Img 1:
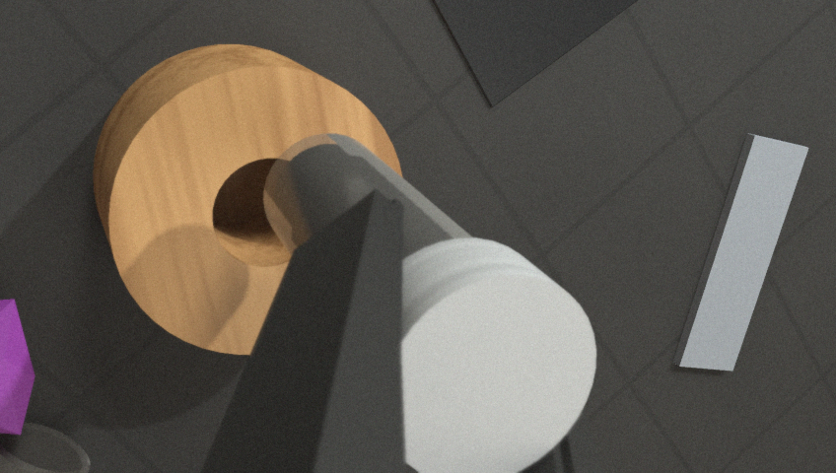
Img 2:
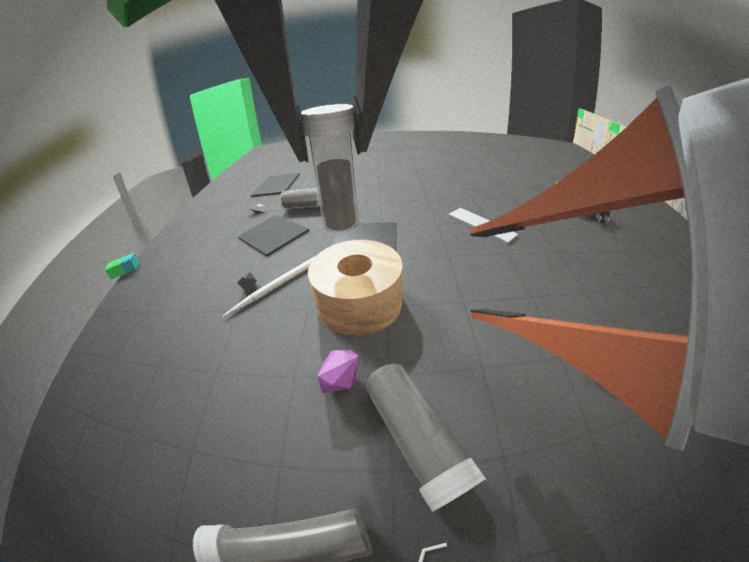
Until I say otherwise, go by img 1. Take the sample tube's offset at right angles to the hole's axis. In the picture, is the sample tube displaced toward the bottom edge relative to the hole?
No

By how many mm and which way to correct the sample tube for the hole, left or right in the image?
4.4 mm left

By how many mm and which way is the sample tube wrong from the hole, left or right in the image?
4.4 mm right

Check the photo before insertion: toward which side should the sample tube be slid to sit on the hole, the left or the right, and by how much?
The left, 4.4 mm

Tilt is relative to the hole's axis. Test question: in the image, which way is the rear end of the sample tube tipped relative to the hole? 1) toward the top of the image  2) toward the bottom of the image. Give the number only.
2

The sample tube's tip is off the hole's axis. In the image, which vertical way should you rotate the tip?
Down

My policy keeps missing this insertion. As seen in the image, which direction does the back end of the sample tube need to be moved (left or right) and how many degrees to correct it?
Right, 2 degrees
